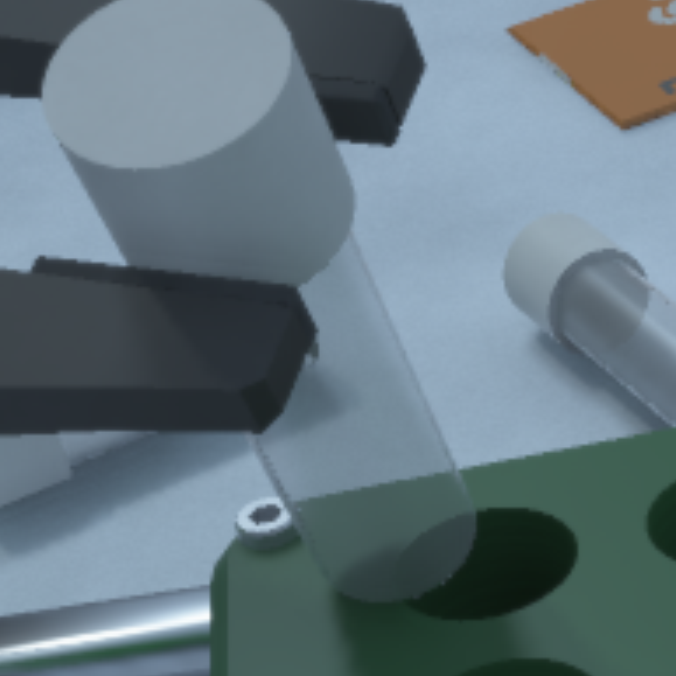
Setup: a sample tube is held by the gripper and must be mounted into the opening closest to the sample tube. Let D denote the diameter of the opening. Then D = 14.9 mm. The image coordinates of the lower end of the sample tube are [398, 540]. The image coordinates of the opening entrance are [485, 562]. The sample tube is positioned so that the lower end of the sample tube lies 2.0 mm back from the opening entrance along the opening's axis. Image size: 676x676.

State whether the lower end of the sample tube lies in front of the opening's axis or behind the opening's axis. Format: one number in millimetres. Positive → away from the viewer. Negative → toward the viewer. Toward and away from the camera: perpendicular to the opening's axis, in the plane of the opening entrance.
3.1
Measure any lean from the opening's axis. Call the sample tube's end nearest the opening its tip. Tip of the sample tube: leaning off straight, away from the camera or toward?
Away
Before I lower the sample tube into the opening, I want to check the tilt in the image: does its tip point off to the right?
Yes
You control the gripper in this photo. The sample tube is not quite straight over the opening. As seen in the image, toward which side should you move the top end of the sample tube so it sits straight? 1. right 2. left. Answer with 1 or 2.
1
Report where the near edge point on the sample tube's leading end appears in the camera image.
[416, 597]
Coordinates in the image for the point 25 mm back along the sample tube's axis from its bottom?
[299, 340]
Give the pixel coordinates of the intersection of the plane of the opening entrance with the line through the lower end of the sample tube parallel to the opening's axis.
[404, 560]
